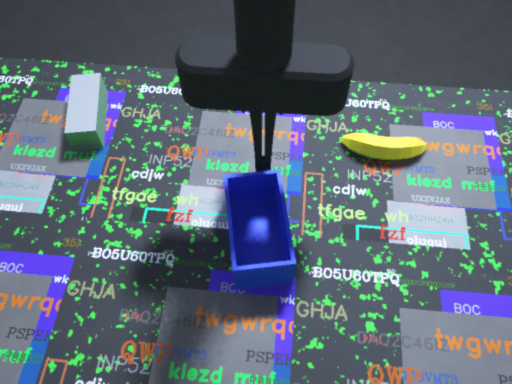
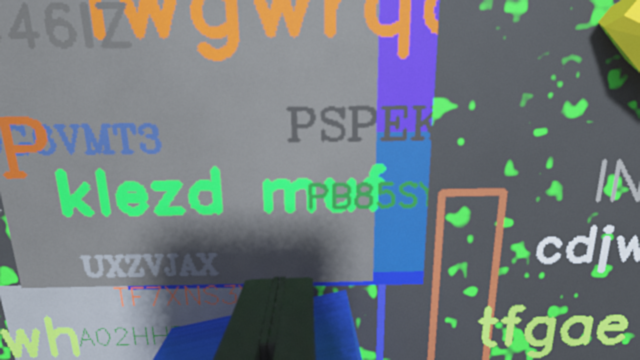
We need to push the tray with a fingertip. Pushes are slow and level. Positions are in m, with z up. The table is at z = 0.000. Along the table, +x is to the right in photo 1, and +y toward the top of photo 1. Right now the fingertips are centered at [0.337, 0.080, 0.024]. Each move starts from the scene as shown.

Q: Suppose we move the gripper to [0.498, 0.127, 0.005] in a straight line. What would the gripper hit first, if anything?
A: The banana

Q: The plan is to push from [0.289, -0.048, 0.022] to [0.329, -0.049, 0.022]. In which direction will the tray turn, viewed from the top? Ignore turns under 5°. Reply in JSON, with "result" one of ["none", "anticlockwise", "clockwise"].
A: {"result": "anticlockwise"}

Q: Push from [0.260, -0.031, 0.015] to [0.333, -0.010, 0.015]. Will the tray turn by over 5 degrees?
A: Yes
